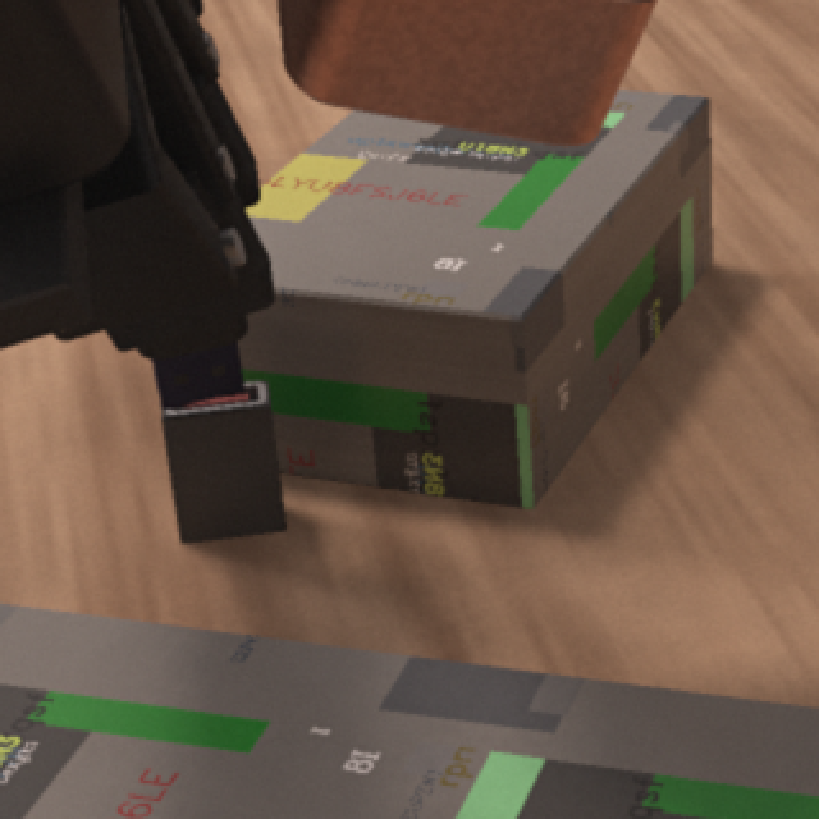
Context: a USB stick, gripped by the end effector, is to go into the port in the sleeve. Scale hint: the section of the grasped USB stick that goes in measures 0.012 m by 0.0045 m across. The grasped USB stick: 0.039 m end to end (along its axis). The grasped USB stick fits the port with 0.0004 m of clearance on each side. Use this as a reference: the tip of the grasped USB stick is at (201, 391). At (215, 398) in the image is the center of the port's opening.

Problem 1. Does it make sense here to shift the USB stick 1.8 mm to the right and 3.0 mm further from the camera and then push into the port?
Not yet. Swing the USB stick's back end 20° further from the camera, pivoting on its lower end. Twist it 8° clockwise, as seen from its back end. Then make that move, and push it straight in.
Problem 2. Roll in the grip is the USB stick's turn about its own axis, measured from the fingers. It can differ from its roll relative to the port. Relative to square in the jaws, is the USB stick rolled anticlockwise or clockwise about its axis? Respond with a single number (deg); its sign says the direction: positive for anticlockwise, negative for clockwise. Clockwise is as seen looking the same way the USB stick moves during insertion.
8
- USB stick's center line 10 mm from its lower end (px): (192, 343)
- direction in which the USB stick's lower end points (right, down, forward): [-0.03, 0.64, 0.77]
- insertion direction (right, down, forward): [0.03, 0.86, 0.51]
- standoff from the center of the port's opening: 2.9 mm
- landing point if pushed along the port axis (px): (203, 409)
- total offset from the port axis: 3.5 mm
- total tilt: 20°
